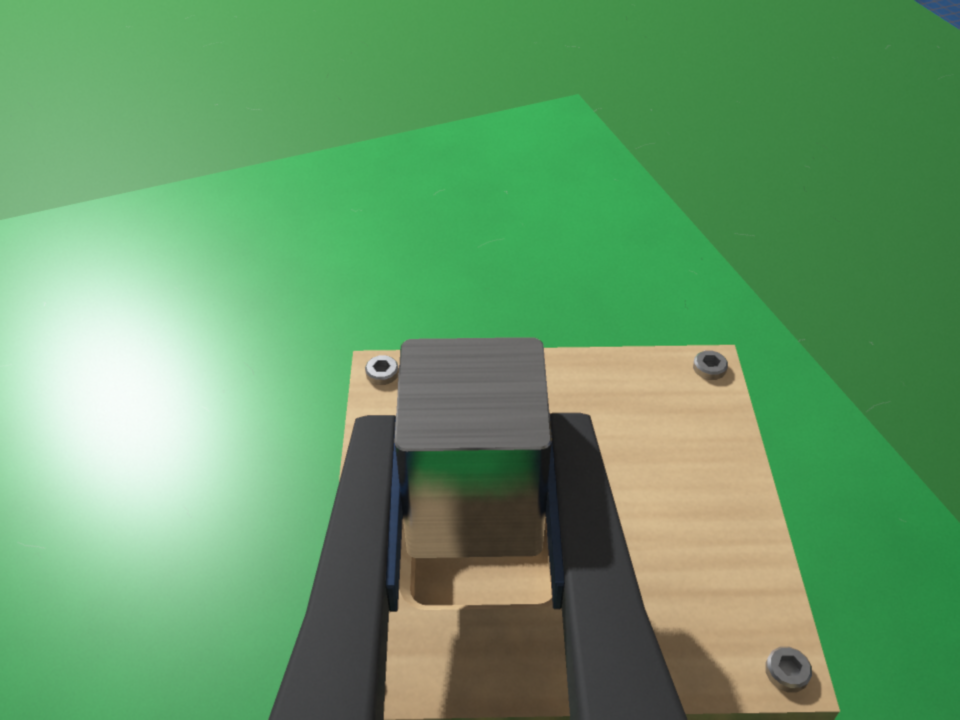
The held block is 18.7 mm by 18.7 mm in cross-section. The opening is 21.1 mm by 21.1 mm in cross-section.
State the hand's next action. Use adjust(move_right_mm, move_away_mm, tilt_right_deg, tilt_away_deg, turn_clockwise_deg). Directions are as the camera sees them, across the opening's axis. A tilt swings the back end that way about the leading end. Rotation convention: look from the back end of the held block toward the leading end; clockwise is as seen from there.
adjust(1.1, 0.0, 0, 0, 0)
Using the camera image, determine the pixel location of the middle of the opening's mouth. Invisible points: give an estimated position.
(481,536)
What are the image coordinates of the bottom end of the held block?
(474,501)
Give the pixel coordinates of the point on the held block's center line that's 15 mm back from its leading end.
(473,434)
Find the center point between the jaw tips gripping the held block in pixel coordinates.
(473,425)
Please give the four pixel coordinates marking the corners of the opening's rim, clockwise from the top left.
(413,479), (547,477), (557,598), (408,600)
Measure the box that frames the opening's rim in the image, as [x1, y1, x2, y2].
[408, 477, 557, 600]
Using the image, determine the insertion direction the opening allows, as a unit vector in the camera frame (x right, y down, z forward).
[0.01, 0.69, 0.72]
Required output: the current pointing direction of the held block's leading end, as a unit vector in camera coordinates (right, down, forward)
[0.00, 0.69, 0.72]
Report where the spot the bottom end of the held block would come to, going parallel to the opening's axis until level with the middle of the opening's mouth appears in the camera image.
(474,536)
